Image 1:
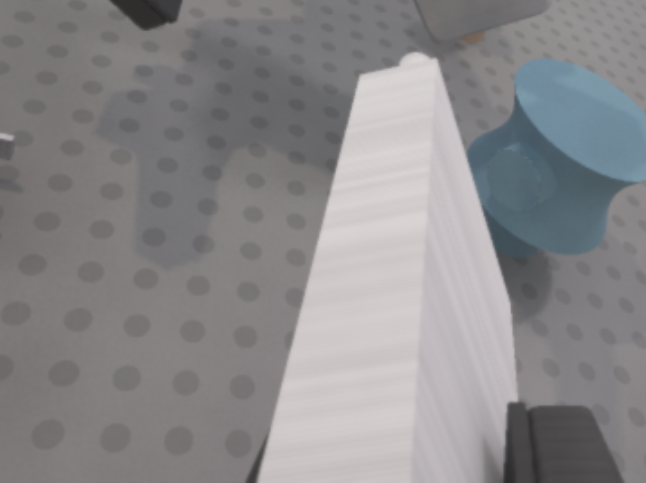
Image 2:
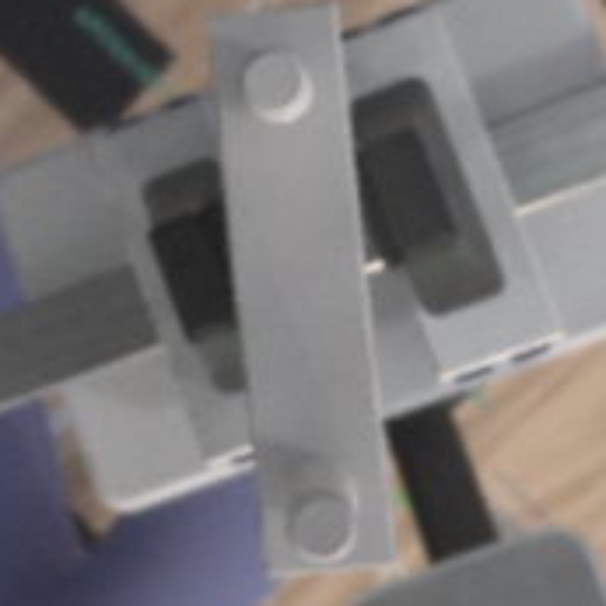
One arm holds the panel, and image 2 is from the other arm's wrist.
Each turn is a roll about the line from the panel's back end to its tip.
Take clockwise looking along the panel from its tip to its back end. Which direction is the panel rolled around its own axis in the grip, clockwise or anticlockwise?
clockwise

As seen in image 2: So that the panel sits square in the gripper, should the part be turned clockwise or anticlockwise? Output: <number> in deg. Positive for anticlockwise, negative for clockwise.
15

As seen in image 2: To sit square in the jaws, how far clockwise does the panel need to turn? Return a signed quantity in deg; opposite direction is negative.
-15
